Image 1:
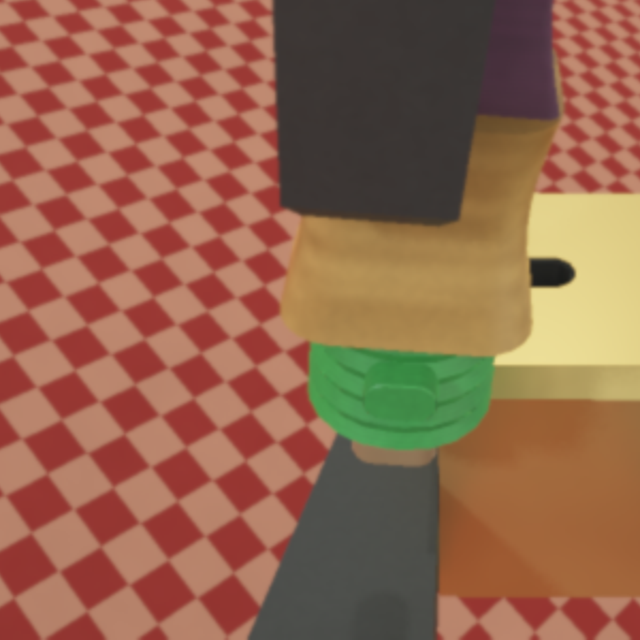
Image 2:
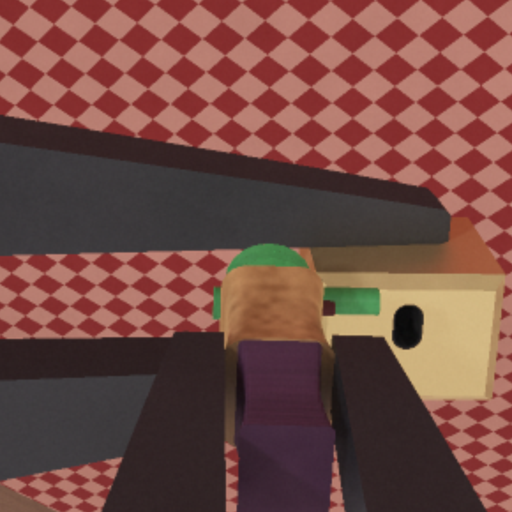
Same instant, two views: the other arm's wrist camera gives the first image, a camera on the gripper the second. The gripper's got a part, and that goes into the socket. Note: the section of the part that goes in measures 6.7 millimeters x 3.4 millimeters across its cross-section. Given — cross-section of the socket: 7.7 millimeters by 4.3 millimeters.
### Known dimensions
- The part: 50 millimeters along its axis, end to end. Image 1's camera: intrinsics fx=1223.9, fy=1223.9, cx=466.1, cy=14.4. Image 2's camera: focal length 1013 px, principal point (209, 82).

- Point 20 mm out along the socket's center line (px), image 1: (538, 89)
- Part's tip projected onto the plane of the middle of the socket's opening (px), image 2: (266, 259)
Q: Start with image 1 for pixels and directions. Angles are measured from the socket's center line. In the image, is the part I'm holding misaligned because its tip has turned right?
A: No
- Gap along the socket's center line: 0 mm
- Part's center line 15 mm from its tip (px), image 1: (407, 298)
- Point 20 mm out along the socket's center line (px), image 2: (435, 395)
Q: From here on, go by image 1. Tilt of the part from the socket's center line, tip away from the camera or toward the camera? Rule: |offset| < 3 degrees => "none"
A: none
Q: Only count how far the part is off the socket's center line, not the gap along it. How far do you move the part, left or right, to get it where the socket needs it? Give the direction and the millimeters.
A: 12 mm right
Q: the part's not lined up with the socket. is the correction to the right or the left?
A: to the right
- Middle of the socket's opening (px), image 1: (532, 272)
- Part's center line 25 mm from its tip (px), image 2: (273, 353)
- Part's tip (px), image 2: (266, 260)
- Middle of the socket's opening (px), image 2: (407, 326)
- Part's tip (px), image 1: (394, 449)
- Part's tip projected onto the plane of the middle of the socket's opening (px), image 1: (394, 453)
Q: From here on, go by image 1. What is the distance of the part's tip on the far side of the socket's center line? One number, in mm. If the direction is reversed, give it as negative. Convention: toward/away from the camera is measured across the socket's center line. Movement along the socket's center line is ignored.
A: -24
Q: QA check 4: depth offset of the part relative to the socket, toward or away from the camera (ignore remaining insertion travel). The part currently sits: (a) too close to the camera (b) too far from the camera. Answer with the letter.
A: a
